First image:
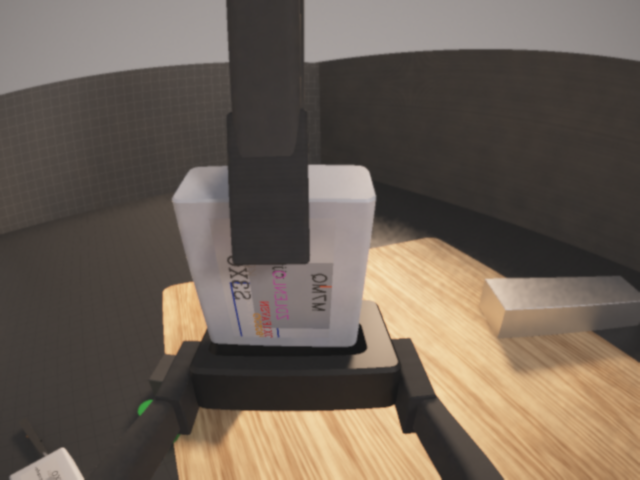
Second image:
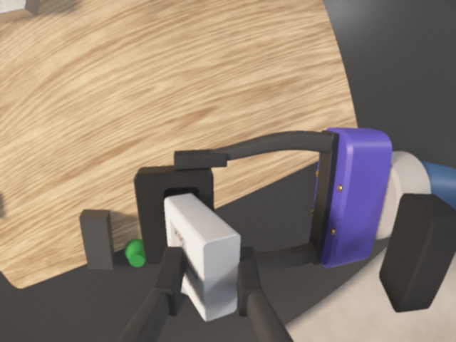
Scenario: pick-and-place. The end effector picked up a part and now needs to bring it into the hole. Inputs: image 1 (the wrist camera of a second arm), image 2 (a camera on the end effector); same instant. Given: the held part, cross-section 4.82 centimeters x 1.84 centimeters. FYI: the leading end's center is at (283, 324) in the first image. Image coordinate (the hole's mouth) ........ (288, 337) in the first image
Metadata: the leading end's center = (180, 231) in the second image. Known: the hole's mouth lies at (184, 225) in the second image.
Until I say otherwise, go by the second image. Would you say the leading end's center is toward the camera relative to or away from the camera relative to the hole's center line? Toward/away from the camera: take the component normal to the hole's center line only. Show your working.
The second image: leading end at (180, 231), hole at (184, 225)
The first image: leading end at (283, 324), hole at (288, 337)
Let g be the gap along the axis, d the offset away from the second image's camera, and s the offset to the right in the second image
s ≈ -2.0 mm
In the second image it looks 3.3 mm out along the axis: 0.48 g + 0.88 d + 0.01 s = 3.3
In the first image it looks 4.4 mm out along the axis: 0.85 g + 0.08 d - 0.53 s = 4.4
Solving: g = 3.8 mm, d = 1.7 mm
Answer: Away
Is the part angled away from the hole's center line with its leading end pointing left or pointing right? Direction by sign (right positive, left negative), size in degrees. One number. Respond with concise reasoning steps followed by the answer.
Leading end at (180, 231)
50 mm back along its center line: (217, 277)
If it were straight, that would be at (180, 285)
The difference has a component of 37.3 px right
At about 2.18 px/mm, that's 37.3 / 2.18 = 17.1 mm
Its rear end leans asin(17.1 / 50) = 20° that way, so its leading end points left
Answer: -20
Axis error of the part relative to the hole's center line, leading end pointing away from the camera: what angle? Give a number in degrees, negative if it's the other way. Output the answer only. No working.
2
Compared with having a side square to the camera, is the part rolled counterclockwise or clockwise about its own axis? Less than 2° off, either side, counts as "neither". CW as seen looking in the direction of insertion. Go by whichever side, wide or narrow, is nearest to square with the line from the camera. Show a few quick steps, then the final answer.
Across its leading end, its midline runs from (167, 233) to (193, 228)
Square to the camera, that would run from (169, 239) to (192, 222)
So it's rolled about 29° clockwise
Answer: Clockwise
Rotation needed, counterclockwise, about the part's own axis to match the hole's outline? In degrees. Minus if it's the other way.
1
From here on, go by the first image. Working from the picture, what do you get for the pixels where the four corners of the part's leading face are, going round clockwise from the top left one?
(220, 304), (351, 306), (354, 345), (211, 342)
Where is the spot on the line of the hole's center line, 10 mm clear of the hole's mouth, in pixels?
(286, 311)
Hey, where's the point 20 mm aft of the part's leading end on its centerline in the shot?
(280, 282)
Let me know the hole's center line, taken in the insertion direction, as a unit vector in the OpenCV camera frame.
[0.02, 0.95, 0.31]
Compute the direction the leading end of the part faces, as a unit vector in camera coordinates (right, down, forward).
[0.00, 0.78, 0.62]
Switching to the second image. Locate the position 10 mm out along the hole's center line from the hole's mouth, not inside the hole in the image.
(184, 234)
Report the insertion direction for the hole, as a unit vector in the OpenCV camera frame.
[-0.12, -0.31, 0.94]
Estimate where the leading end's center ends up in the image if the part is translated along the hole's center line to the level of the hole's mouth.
(181, 228)
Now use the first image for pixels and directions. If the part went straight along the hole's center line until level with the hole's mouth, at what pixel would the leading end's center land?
(284, 334)
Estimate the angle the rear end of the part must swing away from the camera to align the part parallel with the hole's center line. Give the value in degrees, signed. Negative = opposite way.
20
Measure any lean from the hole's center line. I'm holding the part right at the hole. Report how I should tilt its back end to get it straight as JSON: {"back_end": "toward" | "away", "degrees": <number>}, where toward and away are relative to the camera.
{"back_end": "away", "degrees": 20}
